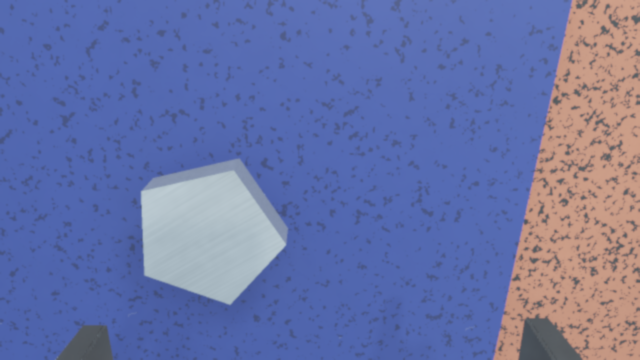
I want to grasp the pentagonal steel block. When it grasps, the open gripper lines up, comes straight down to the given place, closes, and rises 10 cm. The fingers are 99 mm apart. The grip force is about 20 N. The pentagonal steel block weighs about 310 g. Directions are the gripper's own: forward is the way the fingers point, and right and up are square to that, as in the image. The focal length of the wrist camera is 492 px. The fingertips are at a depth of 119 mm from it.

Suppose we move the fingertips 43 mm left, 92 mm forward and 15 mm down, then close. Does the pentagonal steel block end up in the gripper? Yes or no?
Yes
